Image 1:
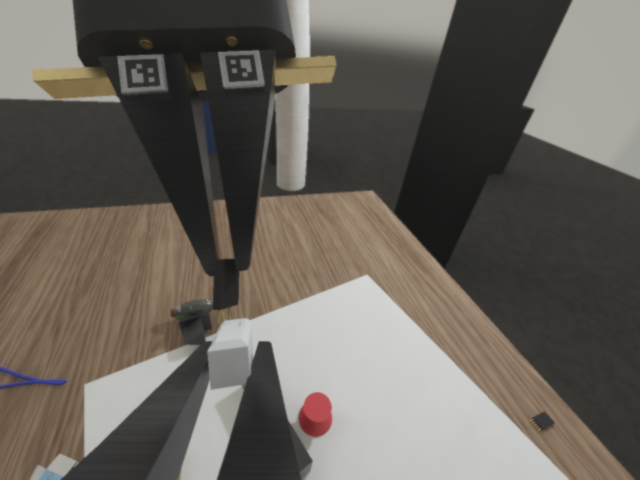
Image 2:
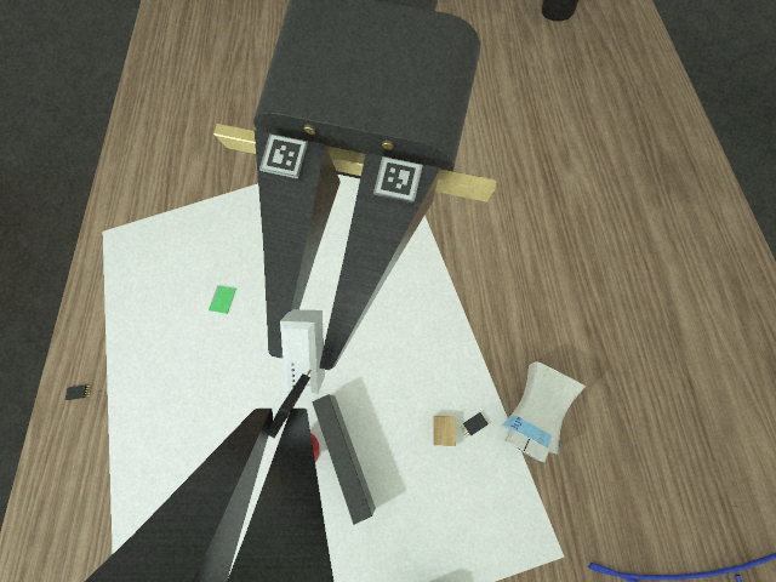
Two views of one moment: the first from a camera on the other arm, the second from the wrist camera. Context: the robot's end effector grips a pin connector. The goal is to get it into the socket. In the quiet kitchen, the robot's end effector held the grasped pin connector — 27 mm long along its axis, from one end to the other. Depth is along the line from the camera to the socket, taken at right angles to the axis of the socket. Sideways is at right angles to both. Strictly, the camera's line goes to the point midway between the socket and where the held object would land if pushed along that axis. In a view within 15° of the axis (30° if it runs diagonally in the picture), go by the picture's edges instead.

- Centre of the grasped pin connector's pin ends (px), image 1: [225, 320]
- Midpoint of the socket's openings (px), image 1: [239, 323]
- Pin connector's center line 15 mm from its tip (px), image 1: [226, 285]
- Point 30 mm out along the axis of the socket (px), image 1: [234, 255]
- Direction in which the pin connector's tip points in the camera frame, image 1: [-0.01, 1.00, -0.04]
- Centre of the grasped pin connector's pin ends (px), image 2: [305, 379]
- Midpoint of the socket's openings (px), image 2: [293, 375]
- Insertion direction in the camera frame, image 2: [0.06, -0.30, 0.95]
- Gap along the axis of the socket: 2 mm
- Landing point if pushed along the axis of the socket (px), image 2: [306, 376]
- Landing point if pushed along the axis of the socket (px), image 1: [226, 325]

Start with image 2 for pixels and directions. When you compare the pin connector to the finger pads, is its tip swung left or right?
Right

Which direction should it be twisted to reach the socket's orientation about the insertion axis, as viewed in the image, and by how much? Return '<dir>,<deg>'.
counterclockwise,28.2

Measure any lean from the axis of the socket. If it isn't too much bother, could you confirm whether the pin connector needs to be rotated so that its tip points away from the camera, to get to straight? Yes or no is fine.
Yes

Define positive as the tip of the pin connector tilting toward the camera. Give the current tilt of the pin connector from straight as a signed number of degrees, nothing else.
4.8

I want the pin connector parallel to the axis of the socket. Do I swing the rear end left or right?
Right

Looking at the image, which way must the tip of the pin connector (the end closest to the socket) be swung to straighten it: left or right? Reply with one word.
left

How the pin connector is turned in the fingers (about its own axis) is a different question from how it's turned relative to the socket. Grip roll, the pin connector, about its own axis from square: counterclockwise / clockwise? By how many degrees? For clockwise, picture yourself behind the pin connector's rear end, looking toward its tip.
27.7 deg clockwise

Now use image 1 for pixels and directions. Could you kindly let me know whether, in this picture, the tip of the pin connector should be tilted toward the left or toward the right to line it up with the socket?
The tip should be tilted toward the right.
